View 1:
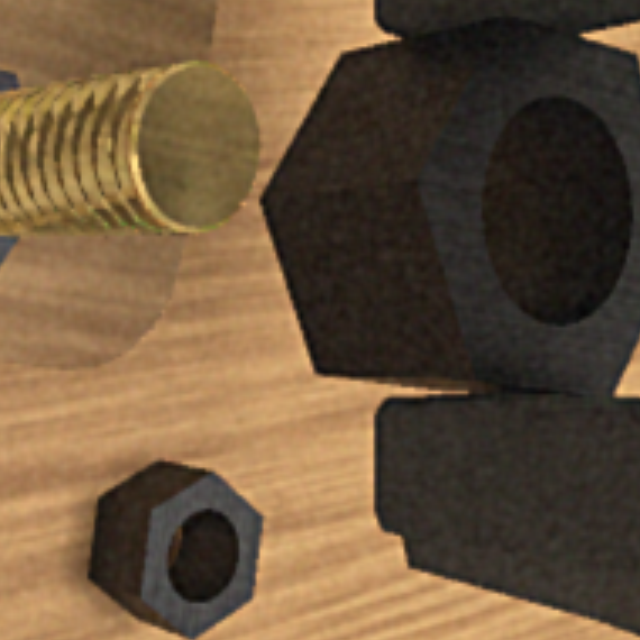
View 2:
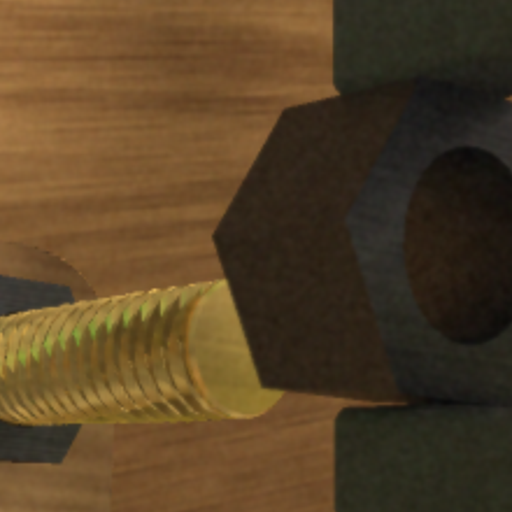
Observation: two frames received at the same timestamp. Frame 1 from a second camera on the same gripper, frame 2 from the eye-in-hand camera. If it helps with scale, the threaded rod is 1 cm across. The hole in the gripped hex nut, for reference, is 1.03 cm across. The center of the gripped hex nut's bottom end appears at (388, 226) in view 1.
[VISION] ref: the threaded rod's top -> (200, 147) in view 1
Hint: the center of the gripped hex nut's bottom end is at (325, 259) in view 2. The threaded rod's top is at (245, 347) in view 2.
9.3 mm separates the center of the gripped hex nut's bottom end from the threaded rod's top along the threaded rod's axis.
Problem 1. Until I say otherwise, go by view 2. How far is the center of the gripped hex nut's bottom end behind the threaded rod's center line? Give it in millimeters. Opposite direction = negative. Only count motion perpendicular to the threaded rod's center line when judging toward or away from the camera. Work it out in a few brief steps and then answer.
View 2: leading end at (325, 259), threaded rod at (245, 347)
View 1: leading end at (388, 226), threaded rod at (200, 147)
Let g be the gap along the axis, d the offset away from view 2's camera, and s the offset downward in view 2
s ≈ -4.8 mm
In view 2 it looks 4.8 mm out along the axis: 0.74 g + 0.67 d + 0.03 s = 4.8
In view 1 it looks 8.7 mm out along the axis: 0.71 g - 0.71 d + 0.01 s = 8.7
Solving: g = 9.4 mm, d = -3.0 mm
Answer: -3.0
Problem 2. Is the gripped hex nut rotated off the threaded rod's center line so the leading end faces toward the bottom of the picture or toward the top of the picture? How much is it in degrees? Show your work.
Leading end at (325, 259)
10 mm back along its center line: (501, 242)
If it were straight, that would be at (500, 229)
The difference has a component of 13.8 px toward the bottom of the picture
At about 19.89 px/mm, that's 13.8 / 19.89 = 0.7 mm
Its rear end leans asin(0.7 / 10) = 4° that way, so its leading end points toward the top of the picture
Answer: 4 degrees up
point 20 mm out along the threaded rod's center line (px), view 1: (564, 114)
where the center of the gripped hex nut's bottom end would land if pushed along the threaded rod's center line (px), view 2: (202, 281)
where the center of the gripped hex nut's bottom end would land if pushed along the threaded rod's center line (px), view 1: (243, 228)
